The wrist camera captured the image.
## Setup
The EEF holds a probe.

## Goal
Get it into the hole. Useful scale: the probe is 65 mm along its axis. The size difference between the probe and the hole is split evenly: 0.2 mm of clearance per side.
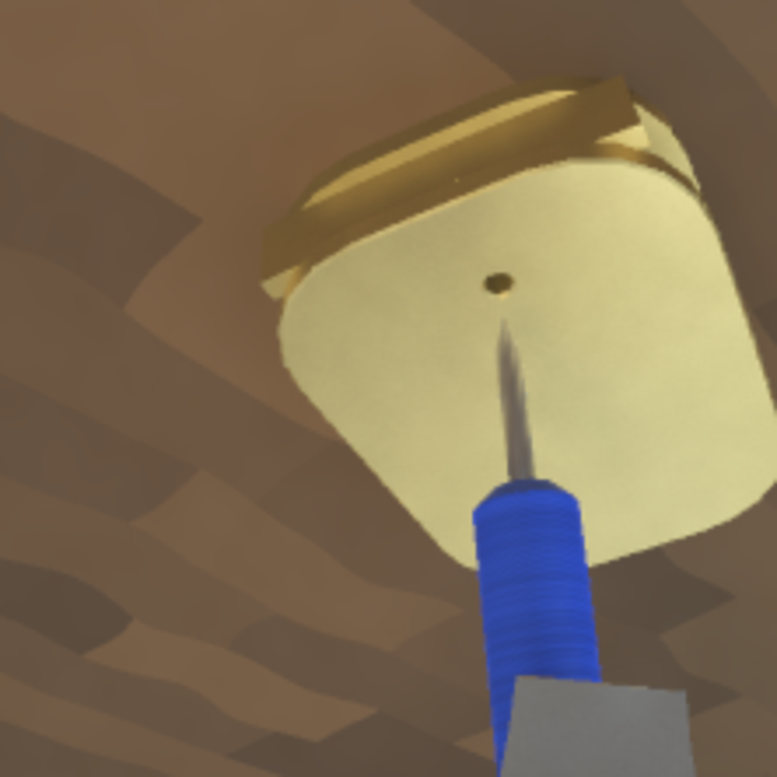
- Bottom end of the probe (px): (503, 319)
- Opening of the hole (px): (498, 286)
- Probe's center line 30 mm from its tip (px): (534, 588)
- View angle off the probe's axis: 61°
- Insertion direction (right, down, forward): [-0.09, -0.84, 0.53]
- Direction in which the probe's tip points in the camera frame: [-0.09, -0.96, 0.26]
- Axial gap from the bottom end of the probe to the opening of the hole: 5 mm
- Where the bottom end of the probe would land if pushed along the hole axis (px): (497, 286)
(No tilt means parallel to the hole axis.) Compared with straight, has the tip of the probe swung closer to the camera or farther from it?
closer
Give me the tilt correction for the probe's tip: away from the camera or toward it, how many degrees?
Away from the camera, 17°
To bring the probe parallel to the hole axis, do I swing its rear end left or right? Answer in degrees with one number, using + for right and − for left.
2
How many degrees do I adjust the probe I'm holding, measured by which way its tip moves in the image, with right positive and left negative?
-2°
